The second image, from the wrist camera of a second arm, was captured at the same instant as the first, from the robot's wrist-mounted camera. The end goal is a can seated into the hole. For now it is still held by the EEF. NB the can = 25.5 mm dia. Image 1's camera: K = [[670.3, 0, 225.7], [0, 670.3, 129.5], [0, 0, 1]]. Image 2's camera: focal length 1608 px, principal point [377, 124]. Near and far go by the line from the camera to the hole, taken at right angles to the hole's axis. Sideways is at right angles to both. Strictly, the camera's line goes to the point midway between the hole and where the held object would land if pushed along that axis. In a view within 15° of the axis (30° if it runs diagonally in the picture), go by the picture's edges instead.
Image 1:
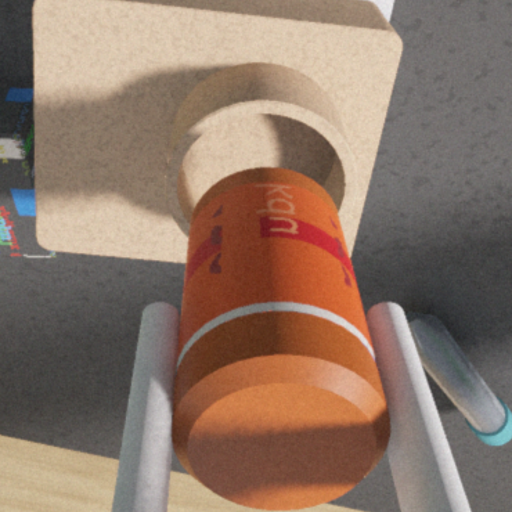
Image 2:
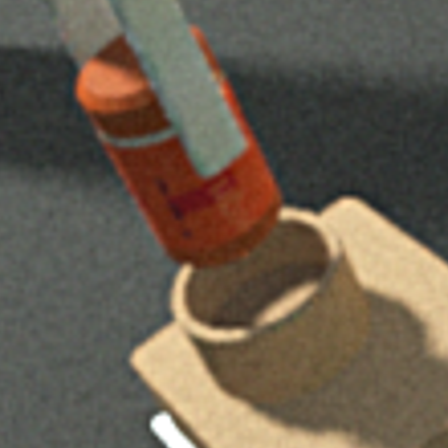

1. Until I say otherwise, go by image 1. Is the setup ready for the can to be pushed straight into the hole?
Yes. It's lined up and straight, so guide it straight in.
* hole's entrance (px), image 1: [261, 189]
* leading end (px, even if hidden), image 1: [264, 225]
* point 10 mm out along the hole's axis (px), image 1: [263, 219]
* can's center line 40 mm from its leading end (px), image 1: [279, 420]
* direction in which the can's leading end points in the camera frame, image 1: [0.01, -0.45, 0.89]
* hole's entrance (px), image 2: [255, 272]
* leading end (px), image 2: [225, 228]
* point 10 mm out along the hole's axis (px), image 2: [237, 237]
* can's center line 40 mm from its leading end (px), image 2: [146, 75]
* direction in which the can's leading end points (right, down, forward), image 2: [0.31, 0.75, 0.59]
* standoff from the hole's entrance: 14 mm
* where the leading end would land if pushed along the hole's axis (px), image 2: [250, 277]
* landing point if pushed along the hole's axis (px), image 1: [260, 182]
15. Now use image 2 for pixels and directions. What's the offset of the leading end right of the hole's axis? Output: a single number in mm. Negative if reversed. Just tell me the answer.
-1
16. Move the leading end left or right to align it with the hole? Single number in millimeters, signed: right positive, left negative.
1
